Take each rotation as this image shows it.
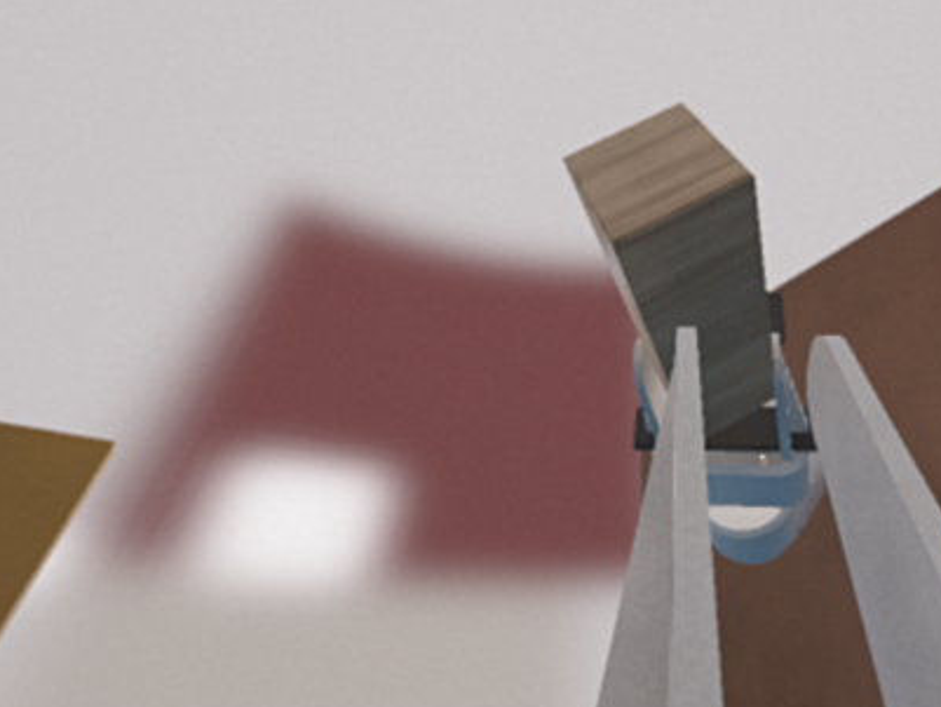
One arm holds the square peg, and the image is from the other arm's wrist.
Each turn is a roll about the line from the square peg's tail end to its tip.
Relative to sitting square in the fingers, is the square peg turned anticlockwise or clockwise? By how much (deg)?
Anticlockwise, 29°
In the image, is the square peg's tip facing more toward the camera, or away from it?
Toward
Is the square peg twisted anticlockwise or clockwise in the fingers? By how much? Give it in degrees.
Anticlockwise, 29°
